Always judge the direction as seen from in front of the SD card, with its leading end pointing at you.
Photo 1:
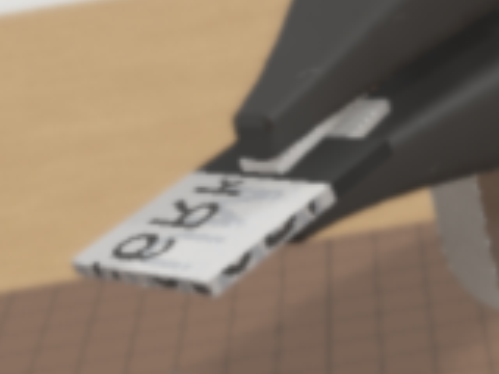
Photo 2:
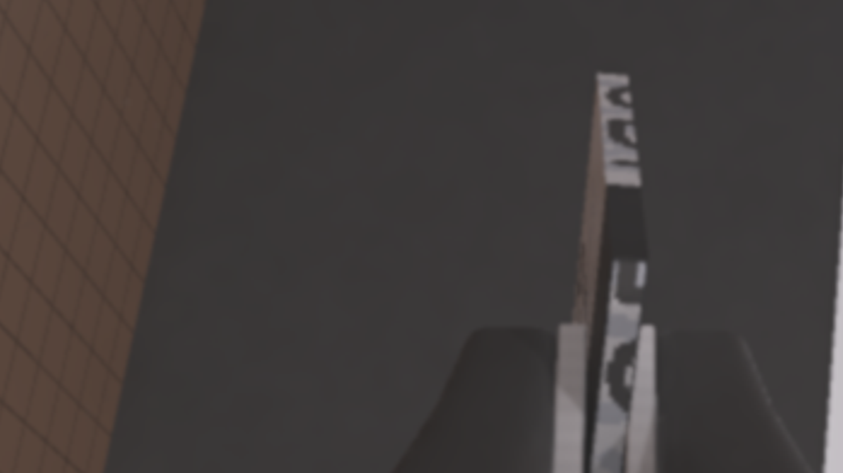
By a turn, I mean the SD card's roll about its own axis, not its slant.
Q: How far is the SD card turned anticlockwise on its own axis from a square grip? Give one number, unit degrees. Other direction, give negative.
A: 4.8
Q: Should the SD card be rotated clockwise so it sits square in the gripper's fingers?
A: yes
